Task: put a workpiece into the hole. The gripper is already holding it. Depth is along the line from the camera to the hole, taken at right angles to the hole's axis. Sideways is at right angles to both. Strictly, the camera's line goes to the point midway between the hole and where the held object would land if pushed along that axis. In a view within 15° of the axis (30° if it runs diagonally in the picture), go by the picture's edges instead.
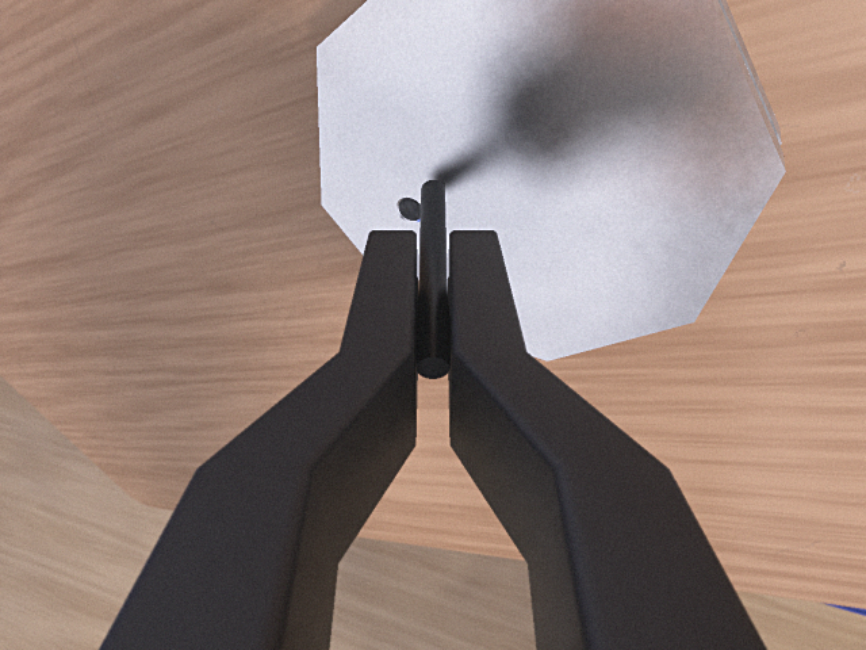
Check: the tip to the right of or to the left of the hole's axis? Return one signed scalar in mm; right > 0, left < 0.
2
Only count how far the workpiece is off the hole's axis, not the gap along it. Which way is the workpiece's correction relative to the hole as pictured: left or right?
Left
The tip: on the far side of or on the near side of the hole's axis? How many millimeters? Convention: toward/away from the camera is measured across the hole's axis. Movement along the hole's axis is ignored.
10 mm to the near side
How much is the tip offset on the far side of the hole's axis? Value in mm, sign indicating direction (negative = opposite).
-10
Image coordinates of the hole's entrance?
(409, 210)
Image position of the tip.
(432, 190)
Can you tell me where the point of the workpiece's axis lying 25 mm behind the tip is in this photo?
(432, 264)
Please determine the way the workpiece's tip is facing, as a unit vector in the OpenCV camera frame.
[0.00, -0.71, 0.70]
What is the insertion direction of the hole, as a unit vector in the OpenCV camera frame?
[0.34, -0.65, 0.68]
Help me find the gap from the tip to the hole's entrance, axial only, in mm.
2
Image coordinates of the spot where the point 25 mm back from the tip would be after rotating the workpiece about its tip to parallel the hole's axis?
(387, 256)
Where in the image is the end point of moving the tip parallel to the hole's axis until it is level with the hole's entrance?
(436, 185)
